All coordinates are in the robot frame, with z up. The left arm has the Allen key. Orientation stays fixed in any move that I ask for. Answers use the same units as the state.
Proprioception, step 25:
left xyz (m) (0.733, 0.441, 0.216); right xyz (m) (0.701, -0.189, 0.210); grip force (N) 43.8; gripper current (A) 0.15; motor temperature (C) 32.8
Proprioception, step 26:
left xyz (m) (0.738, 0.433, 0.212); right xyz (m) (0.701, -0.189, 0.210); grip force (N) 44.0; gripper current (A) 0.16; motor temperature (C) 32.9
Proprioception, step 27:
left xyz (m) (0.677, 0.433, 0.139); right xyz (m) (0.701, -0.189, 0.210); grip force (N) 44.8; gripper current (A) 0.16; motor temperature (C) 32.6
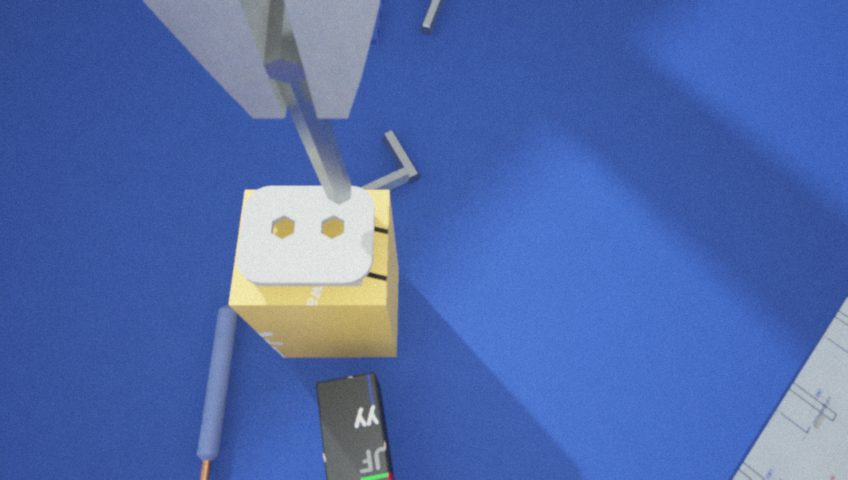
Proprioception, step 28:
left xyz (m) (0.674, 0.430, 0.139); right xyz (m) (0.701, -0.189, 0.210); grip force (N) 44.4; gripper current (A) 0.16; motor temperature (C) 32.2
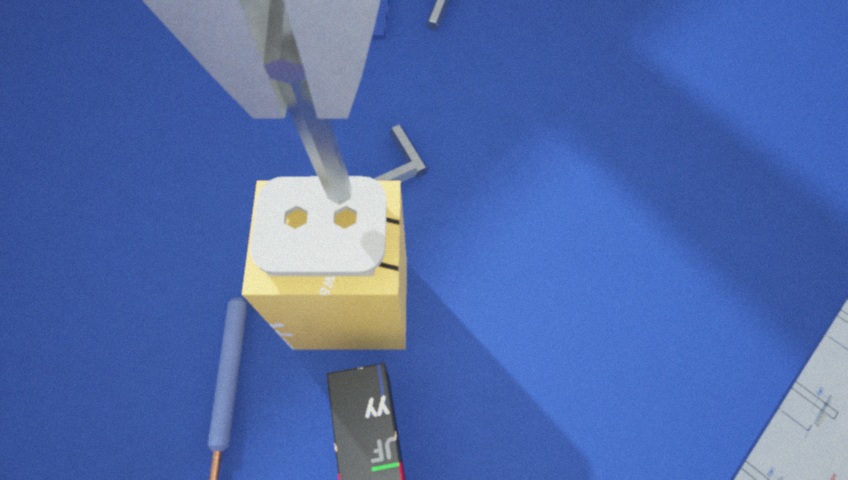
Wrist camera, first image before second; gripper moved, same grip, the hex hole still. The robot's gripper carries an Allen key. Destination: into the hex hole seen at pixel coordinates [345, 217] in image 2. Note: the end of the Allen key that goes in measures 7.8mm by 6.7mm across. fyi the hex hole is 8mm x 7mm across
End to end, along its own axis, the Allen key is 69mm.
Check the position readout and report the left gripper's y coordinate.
0.430 m
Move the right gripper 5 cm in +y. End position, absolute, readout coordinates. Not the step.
(0.701, -0.139, 0.210)
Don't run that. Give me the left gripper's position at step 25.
(0.733, 0.441, 0.216)
